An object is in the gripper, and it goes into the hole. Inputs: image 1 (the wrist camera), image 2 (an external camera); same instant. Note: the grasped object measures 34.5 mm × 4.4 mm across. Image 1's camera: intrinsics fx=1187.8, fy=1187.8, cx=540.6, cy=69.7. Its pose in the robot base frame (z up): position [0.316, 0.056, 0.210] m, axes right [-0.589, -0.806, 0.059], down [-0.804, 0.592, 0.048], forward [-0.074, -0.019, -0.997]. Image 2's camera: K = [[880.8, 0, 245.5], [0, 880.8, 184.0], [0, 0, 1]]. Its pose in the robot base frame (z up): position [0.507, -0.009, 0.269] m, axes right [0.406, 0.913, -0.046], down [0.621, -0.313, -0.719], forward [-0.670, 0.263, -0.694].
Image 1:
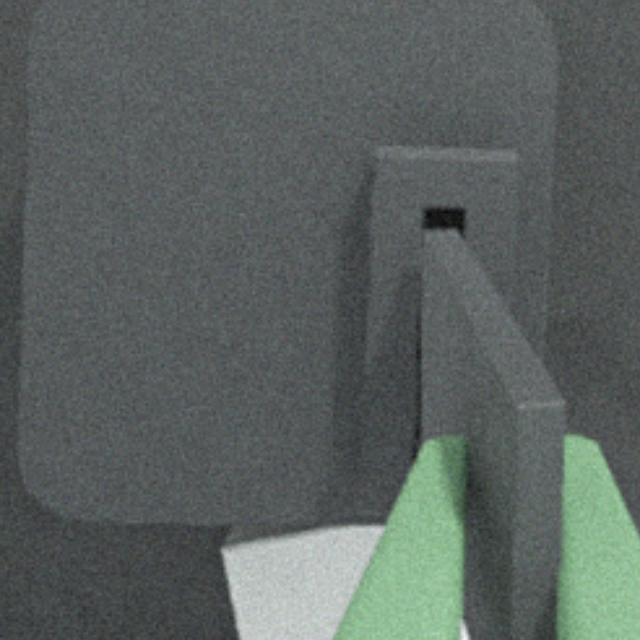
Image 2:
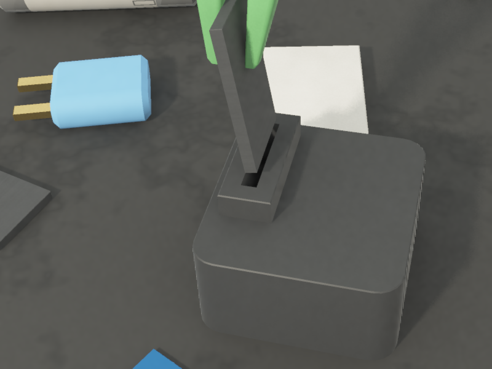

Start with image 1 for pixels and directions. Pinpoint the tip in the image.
(438, 354)
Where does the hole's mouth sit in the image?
(438, 337)
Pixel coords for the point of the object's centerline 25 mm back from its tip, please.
(470, 433)
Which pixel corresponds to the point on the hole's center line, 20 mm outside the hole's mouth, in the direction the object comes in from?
(434, 382)
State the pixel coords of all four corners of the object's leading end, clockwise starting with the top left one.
(422, 230), (455, 228), (452, 475), (420, 478)
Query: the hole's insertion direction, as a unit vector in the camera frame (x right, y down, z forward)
[-0.06, -0.05, 1.00]
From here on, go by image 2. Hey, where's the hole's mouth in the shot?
(260, 153)
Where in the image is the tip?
(261, 144)
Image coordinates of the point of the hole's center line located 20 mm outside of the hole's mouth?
(258, 111)
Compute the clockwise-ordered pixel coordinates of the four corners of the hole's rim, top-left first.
(264, 122), (279, 124), (256, 187), (240, 185)
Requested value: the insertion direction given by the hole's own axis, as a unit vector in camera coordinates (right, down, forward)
[0.05, 0.72, 0.69]
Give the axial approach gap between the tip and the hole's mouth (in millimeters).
3.0
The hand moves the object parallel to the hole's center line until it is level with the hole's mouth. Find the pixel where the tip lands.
(261, 150)
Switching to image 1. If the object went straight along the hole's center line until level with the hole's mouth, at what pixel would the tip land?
(438, 348)
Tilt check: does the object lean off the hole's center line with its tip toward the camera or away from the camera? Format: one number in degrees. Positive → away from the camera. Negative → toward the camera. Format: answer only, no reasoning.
-3.7
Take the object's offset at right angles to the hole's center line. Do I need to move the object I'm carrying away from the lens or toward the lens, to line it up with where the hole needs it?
I need to move it toward the lens.
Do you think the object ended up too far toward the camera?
No
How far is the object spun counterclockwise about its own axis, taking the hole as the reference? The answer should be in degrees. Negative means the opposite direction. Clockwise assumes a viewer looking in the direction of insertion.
+2.1
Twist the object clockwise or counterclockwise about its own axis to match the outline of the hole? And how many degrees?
2.1° clockwise
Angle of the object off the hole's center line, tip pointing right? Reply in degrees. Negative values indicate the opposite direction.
-10.5
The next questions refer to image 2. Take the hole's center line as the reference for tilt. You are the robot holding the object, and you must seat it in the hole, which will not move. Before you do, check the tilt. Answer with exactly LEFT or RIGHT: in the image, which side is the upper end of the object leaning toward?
LEFT
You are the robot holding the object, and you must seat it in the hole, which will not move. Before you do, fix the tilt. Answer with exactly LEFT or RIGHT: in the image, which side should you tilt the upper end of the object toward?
RIGHT
